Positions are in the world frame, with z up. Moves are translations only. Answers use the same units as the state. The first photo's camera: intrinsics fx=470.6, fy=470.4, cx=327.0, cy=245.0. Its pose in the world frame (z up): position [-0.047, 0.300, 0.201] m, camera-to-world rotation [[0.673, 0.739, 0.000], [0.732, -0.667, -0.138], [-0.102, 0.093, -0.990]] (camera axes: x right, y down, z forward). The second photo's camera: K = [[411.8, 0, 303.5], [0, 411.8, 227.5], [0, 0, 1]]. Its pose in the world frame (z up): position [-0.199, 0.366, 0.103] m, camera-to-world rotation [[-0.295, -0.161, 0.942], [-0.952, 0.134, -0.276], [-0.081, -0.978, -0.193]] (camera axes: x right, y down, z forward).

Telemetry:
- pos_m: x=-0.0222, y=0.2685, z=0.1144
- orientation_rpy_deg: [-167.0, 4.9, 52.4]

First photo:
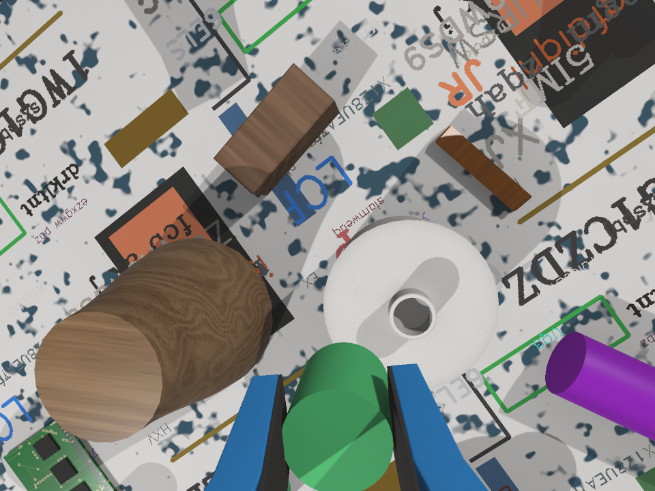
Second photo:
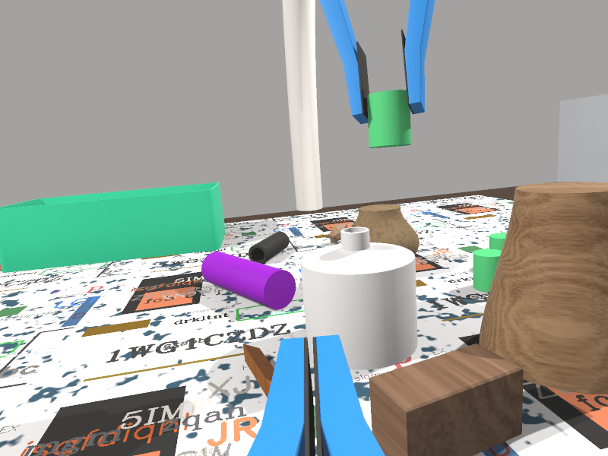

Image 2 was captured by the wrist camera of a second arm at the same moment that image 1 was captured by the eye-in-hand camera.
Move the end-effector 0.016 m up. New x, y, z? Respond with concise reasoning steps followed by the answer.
Now at x=-0.0222, y=0.2685, z=0.1144
Move by x=0.0000, y=0.0000, z=0.0160
x: -0.0222 + 0.0000 = -0.0222
y: 0.2685 + 0.0000 = 0.2685
z: 0.1144 + 0.0160 = 0.1304
Final answer: x=-0.0222, y=0.2685, z=0.1304
